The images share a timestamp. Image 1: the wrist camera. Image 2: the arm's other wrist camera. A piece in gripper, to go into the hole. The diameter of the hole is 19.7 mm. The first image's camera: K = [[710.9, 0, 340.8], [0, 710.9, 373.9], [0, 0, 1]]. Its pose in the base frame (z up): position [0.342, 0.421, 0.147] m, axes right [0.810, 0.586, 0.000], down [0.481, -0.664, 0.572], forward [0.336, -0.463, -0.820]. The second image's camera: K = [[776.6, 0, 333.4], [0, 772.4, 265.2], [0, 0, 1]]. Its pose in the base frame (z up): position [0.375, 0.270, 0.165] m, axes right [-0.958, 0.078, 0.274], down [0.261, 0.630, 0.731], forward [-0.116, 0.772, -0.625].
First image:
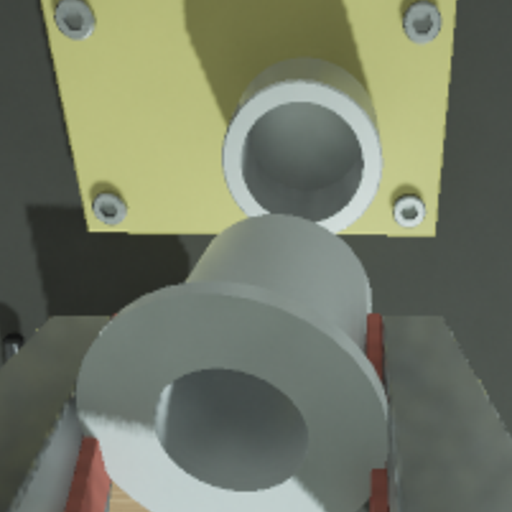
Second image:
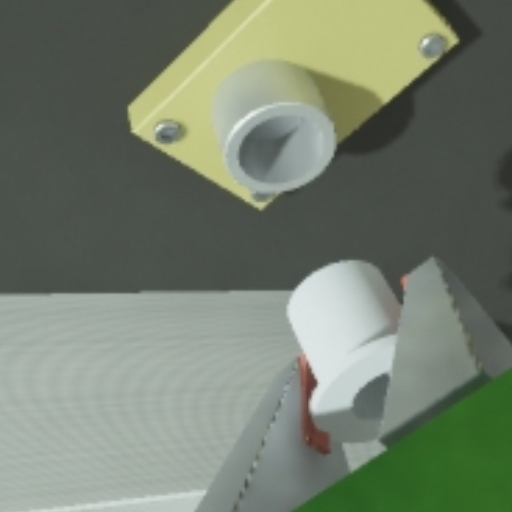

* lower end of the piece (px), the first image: (283, 297)
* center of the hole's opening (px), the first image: (302, 165)
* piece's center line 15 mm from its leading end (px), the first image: (253, 375)
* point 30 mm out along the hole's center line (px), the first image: (291, 244)
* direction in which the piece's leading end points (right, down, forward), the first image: [0.12, -0.57, 0.82]
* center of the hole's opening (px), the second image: (281, 150)
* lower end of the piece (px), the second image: (336, 299)
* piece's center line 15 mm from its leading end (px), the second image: (367, 357)
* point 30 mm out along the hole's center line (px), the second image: (316, 246)
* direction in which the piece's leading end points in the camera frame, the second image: [-0.36, -0.66, 0.66]
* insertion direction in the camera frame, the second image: [-0.27, -0.73, 0.62]
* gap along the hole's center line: 44 mm
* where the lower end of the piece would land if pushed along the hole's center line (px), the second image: (282, 150)
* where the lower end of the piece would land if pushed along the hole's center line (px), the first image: (301, 165)
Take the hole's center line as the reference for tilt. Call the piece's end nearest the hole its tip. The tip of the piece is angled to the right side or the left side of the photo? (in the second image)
It is angled to the left side.
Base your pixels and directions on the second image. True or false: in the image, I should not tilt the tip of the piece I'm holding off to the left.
True
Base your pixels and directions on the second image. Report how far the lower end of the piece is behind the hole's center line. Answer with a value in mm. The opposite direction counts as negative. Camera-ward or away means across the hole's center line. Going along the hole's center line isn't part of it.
0
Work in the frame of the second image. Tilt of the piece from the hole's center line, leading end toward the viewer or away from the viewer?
away
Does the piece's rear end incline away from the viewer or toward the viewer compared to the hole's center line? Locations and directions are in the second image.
toward
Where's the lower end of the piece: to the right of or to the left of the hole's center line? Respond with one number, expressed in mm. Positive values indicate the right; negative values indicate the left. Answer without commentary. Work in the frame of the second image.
0
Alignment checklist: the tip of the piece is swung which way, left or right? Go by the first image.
right
